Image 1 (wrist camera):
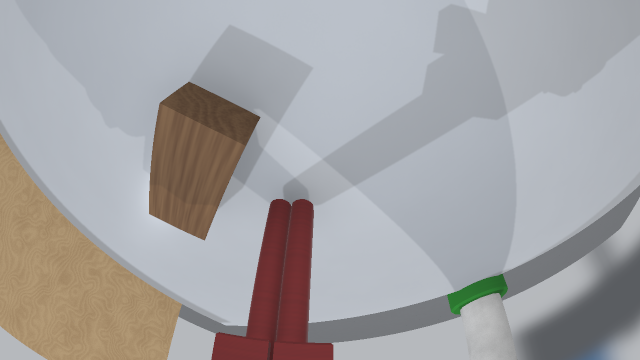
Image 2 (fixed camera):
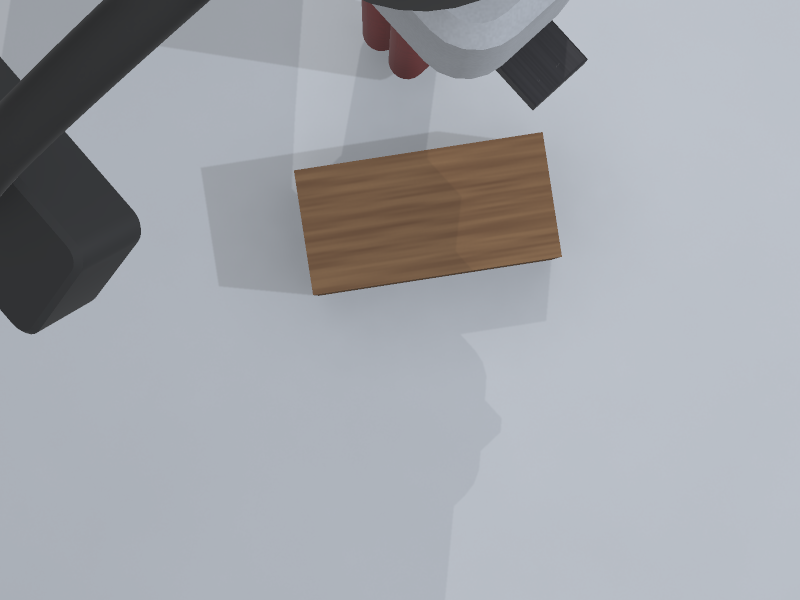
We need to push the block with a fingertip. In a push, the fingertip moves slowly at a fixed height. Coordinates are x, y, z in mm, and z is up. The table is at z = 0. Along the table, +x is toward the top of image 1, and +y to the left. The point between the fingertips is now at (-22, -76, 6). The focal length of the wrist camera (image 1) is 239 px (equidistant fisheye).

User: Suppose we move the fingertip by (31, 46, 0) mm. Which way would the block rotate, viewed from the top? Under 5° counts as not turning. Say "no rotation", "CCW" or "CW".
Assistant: no rotation
